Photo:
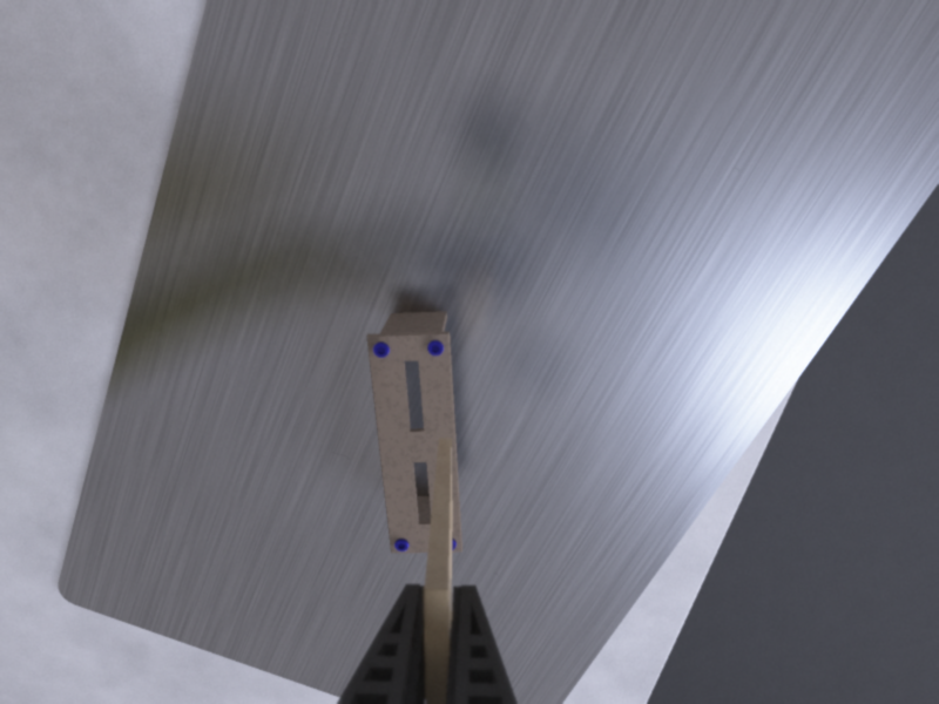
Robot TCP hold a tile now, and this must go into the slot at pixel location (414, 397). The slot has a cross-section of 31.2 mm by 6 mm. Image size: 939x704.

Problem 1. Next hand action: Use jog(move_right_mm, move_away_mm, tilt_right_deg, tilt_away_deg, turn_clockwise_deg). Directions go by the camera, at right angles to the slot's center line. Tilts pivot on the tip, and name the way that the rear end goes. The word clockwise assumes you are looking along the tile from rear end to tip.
jog(-17.3, -8.0, -1, 12, -2)
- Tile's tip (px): (445, 480)
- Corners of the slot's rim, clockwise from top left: (403, 361), (418, 360), (424, 431), (409, 431)
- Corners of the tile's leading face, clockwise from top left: (438, 438), (451, 437), (452, 521), (439, 521)
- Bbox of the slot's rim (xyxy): [403, 360, 424, 431]
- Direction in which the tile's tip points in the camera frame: [-0.02, -0.15, 0.99]
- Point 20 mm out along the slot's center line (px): (407, 419)
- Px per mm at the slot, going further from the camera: 2.3
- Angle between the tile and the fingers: 17°
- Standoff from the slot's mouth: 42.1 mm
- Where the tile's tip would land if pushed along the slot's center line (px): (452, 422)
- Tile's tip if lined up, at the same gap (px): (399, 450)
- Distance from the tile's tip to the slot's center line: 19.1 mm
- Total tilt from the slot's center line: 12°
